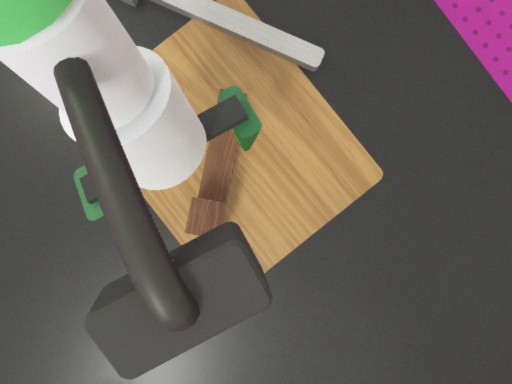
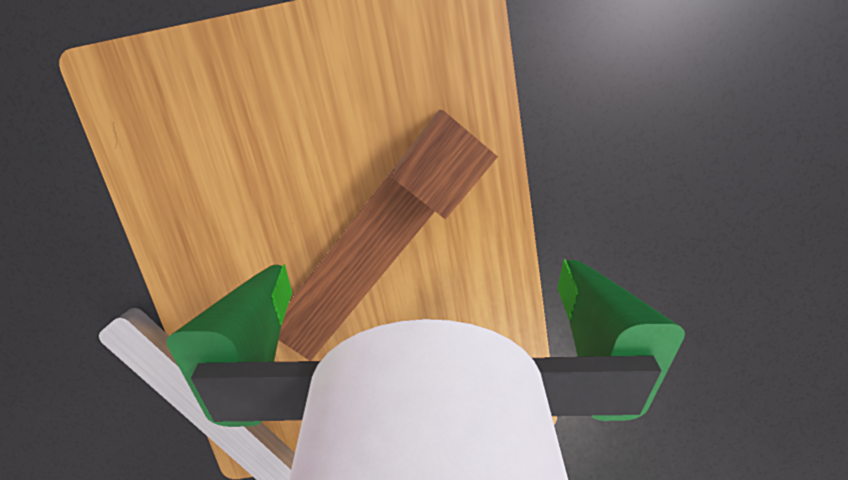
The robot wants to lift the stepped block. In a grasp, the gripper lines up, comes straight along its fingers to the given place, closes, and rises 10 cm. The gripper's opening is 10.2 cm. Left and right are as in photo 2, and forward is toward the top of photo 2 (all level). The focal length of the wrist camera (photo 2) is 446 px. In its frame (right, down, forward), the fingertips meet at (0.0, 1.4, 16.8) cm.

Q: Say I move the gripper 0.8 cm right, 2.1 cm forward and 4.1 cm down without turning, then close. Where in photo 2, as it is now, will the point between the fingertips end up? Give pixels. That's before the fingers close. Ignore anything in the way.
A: (441, 199)

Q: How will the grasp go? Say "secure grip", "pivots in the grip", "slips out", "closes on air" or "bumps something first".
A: slips out
